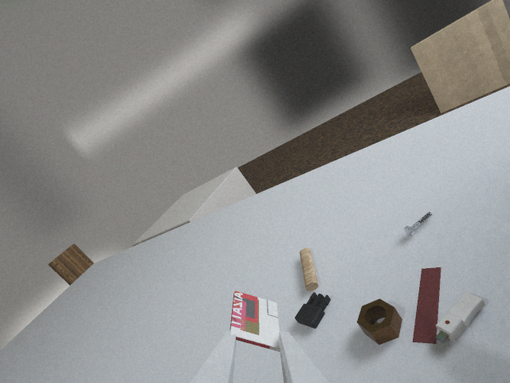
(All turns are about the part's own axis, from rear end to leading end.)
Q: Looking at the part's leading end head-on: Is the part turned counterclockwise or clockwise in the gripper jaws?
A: counterclockwise
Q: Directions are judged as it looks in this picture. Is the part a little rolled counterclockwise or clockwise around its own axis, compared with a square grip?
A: clockwise
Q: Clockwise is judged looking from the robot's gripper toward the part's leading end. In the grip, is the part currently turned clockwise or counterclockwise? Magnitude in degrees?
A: 18° clockwise
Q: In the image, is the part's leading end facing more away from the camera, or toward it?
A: away
